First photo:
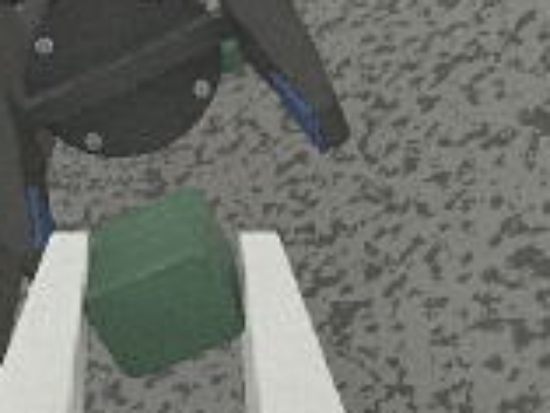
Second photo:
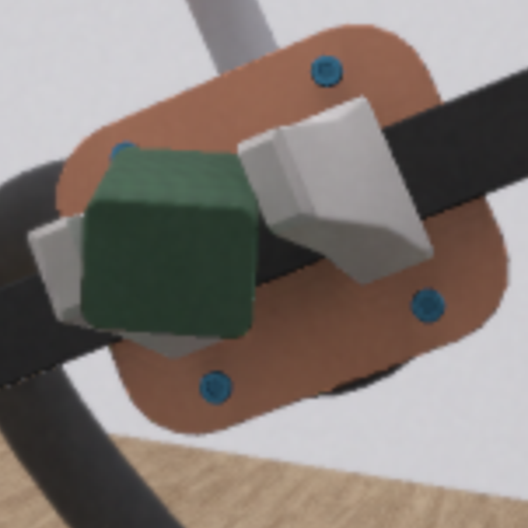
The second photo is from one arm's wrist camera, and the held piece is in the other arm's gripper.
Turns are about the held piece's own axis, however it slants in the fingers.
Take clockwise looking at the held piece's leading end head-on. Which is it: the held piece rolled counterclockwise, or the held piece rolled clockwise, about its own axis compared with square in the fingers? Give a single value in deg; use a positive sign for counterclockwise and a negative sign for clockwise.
-27
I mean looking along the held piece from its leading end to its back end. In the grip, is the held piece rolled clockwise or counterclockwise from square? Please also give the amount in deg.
Clockwise, 27 degrees
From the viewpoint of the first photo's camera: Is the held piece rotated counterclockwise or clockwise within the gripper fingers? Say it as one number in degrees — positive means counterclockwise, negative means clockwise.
27
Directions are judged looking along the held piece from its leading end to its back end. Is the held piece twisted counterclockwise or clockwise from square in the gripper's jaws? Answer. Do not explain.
Clockwise
